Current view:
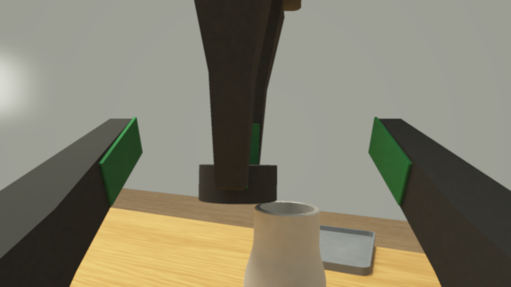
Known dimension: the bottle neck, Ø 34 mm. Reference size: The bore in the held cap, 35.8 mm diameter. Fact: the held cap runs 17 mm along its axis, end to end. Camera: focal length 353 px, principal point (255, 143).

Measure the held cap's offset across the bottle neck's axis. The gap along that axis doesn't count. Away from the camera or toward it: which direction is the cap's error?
Toward the camera.
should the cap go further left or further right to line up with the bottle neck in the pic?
further right
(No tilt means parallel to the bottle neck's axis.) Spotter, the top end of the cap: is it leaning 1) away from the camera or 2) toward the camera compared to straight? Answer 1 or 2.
1
